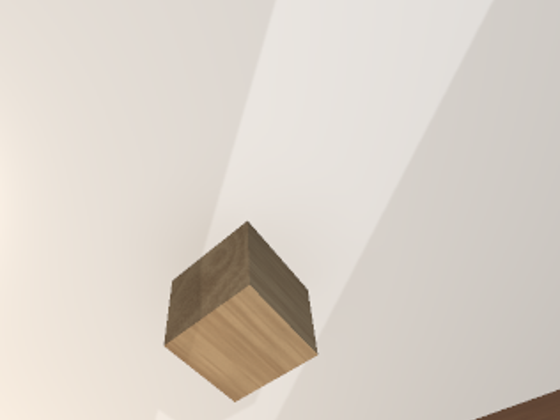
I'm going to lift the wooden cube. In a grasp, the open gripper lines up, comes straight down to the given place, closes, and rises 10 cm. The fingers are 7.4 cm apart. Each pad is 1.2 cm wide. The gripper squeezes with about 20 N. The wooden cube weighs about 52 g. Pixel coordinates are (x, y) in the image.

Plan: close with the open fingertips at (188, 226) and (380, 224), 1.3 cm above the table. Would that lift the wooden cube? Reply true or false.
false
